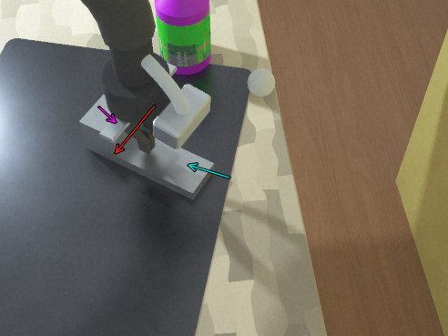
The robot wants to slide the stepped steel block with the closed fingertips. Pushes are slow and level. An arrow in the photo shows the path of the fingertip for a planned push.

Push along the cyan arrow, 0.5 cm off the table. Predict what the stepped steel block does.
It slides along with almost no turn.
